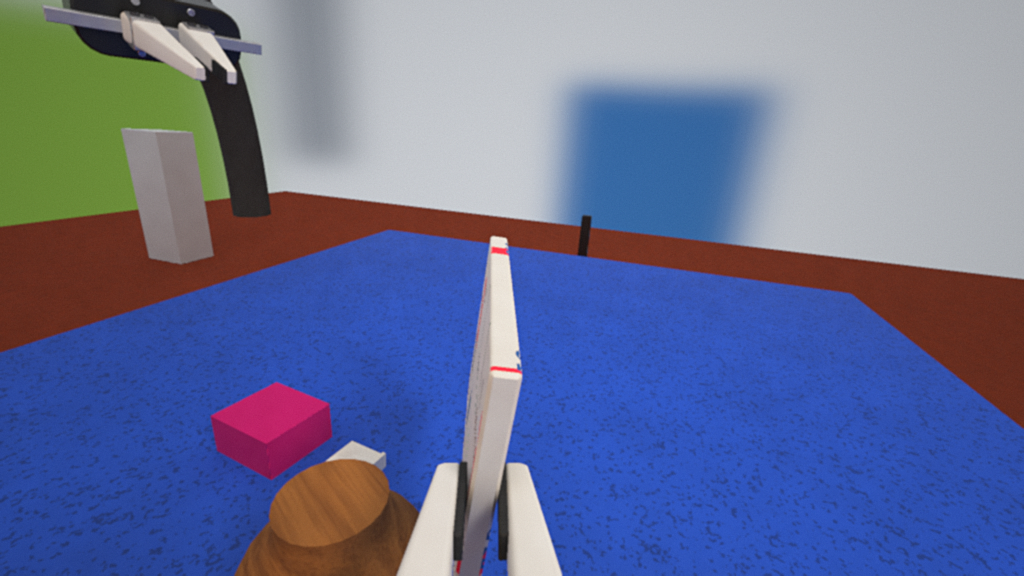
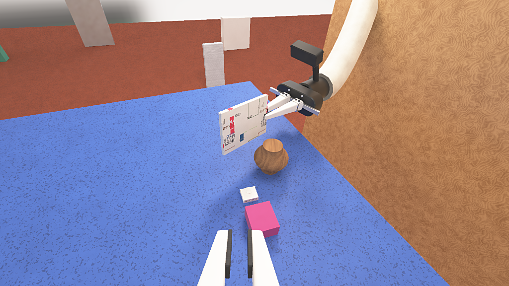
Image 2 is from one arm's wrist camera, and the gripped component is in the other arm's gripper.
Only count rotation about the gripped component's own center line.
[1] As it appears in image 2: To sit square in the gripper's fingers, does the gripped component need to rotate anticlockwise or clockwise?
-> clockwise

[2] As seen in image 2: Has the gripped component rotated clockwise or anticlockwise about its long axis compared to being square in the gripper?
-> anticlockwise

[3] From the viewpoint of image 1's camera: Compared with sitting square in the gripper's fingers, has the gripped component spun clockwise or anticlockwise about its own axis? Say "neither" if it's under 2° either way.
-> clockwise

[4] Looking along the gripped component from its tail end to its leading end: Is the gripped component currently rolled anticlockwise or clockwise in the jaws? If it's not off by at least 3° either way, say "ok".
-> clockwise
